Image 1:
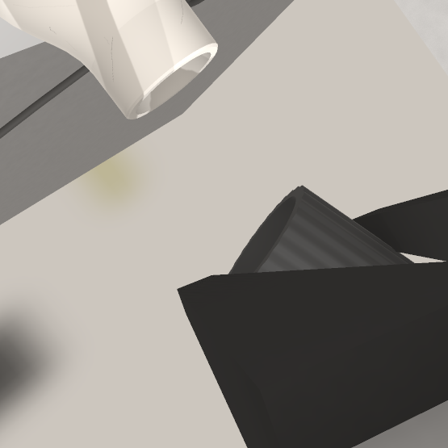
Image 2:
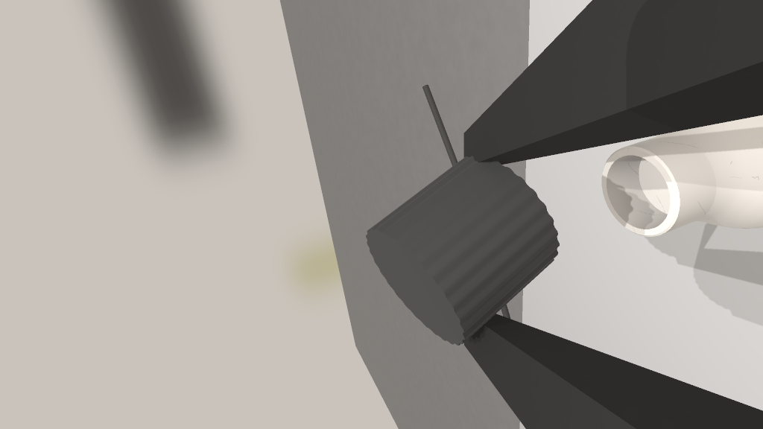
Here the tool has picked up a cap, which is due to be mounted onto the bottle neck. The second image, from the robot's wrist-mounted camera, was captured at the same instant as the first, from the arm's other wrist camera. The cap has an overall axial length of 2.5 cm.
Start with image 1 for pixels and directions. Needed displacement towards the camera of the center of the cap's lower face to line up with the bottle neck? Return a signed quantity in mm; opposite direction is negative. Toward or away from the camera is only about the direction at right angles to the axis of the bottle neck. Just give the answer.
-1.5

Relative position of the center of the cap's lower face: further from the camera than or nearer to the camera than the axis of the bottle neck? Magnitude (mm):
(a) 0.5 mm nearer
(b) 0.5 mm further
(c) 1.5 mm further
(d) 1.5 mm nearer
d

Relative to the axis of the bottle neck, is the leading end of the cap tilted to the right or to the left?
left
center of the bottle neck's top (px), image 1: [173, 84]
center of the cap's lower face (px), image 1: [258, 246]
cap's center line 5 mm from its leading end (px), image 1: [279, 261]
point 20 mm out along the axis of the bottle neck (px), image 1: [237, 170]
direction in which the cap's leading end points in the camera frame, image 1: [-0.83, -0.56, -0.04]
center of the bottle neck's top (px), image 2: [636, 192]
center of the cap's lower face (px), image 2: [502, 212]
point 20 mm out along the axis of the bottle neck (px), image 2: [564, 218]
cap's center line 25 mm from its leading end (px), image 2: [413, 286]
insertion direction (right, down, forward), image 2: [0.92, -0.30, 0.26]
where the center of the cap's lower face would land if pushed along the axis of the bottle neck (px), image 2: [629, 168]
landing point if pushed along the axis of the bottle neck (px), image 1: [148, 102]
